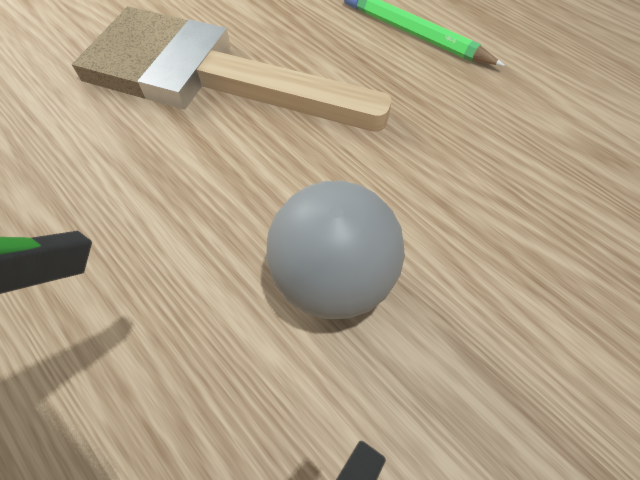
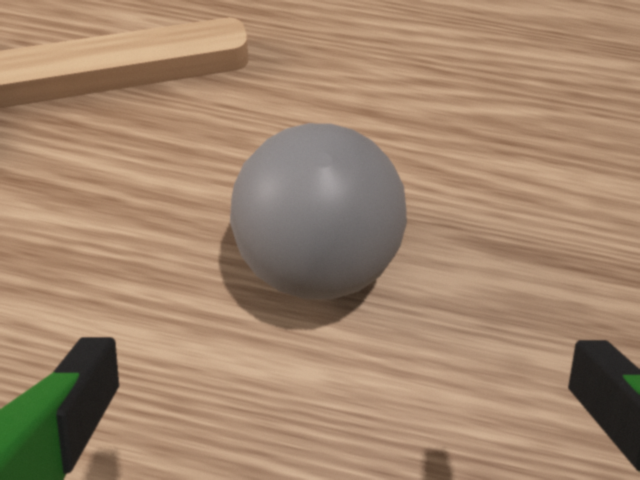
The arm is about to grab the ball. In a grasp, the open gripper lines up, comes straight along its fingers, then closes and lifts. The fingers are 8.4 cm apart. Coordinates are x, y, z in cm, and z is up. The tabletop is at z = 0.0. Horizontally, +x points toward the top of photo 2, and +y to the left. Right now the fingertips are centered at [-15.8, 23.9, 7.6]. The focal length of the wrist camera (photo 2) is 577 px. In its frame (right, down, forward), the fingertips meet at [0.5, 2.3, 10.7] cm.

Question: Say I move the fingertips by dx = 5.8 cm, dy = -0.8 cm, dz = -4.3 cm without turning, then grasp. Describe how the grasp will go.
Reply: It's held firmly, and lifts cleanly.

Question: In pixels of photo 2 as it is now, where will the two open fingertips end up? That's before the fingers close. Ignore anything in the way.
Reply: [215, 212] and [495, 217]

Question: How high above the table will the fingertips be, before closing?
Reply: 3.3 cm

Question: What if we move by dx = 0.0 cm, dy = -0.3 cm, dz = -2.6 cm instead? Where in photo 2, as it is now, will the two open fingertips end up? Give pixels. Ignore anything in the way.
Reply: [163, 396] and [534, 397]

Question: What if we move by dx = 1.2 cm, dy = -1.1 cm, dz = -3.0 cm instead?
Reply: [205, 350] and [550, 351]

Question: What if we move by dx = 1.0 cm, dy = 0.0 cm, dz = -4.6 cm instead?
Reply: [171, 373] and [489, 374]
